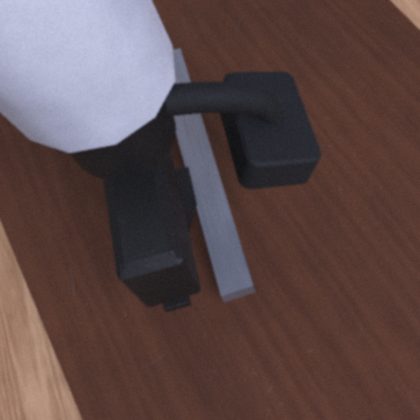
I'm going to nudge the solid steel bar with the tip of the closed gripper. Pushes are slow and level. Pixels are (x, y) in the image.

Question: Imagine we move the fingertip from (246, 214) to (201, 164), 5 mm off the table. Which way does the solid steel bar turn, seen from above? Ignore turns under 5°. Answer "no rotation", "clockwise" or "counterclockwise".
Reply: clockwise
